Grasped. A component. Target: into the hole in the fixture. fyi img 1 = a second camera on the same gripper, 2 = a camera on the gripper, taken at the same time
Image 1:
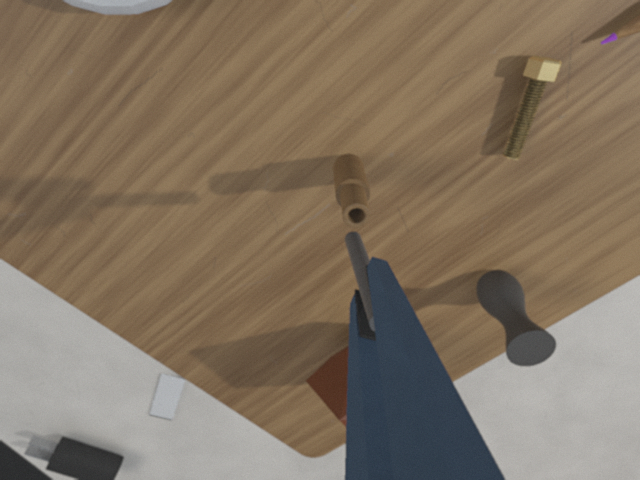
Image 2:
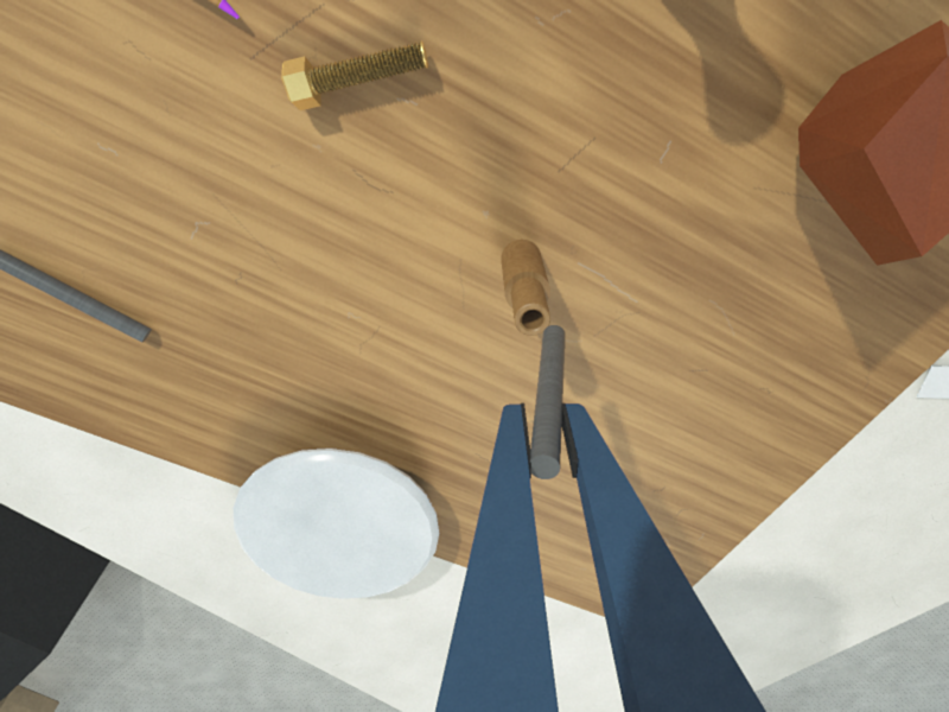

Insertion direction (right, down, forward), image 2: [0.00, -0.51, 0.86]
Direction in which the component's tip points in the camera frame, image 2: [0.15, -0.50, 0.85]

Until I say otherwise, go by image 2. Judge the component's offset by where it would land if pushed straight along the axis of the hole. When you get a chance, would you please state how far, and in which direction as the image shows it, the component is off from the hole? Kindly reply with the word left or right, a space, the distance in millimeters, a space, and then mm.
right 5 mm
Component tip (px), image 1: [352, 239]
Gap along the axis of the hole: 9 mm
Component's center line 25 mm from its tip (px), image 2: [550, 381]
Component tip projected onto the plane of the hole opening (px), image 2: [550, 320]
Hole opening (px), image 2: [532, 320]
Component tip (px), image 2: [554, 334]
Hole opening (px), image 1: [356, 216]
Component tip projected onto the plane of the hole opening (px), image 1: [351, 227]
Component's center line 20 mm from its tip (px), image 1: [360, 261]
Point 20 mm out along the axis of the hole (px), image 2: [538, 354]

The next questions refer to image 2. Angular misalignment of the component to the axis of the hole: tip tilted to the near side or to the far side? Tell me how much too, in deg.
Far side, 2°

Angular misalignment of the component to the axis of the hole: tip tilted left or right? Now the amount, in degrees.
Right, 8°

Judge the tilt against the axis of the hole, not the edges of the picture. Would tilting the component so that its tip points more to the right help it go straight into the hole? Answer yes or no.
no

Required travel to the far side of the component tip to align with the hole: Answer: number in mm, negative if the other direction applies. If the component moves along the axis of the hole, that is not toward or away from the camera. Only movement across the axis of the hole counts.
-1

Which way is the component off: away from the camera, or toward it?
away
